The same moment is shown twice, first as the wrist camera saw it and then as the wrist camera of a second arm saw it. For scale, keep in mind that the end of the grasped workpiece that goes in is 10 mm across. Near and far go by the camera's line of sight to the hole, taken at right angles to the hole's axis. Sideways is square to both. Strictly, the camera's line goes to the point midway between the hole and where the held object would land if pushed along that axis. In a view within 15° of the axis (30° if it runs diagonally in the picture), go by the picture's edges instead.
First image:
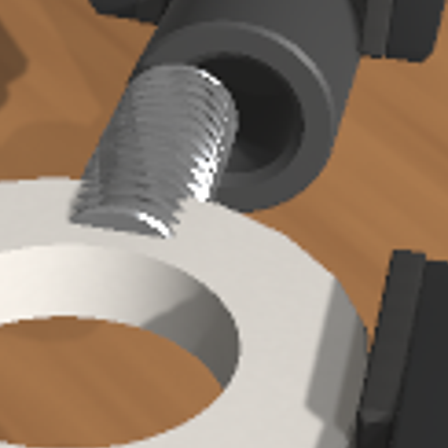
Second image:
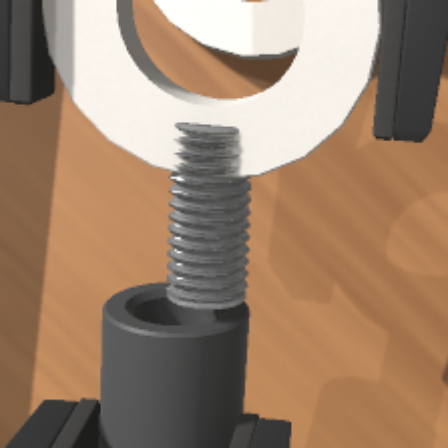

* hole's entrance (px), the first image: [228, 120]
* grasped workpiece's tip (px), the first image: [179, 114]
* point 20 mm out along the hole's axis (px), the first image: [174, 246]
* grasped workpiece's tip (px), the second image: [207, 297]
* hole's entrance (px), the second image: [177, 306]
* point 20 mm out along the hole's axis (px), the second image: [184, 151]
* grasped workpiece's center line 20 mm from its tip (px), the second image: [212, 139]
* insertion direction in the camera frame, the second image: [-0.11, 0.96, 0.27]
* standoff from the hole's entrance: 1.9 mm
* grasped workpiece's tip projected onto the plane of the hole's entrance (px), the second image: [206, 311]
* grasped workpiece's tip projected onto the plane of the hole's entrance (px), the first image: [184, 103]

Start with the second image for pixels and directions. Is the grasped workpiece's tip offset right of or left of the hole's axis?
right

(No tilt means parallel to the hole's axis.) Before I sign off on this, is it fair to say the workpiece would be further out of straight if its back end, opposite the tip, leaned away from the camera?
Yes

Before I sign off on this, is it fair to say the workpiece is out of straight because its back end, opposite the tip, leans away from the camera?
Yes

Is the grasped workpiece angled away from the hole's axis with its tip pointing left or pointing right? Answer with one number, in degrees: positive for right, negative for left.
0.9

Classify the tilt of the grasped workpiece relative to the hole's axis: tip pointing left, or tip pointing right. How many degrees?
0.9° right

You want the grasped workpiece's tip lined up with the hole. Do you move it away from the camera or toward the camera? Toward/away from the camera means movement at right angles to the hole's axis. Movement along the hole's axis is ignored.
away

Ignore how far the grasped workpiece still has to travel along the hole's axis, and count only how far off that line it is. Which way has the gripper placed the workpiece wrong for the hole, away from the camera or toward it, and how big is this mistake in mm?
Toward the camera, 1.7 mm.

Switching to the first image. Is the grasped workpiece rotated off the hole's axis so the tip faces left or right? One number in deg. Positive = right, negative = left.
-1.7

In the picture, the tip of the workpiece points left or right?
left
